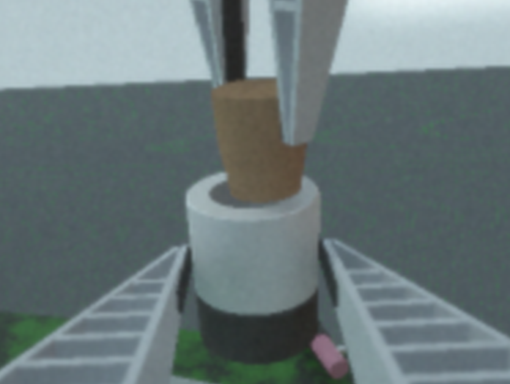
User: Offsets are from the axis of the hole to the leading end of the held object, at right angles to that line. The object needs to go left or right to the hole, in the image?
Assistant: Left

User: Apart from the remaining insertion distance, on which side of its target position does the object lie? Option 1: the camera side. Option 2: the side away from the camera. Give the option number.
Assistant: 1

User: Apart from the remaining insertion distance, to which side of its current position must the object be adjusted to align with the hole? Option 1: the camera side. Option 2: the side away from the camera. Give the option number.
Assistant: 2
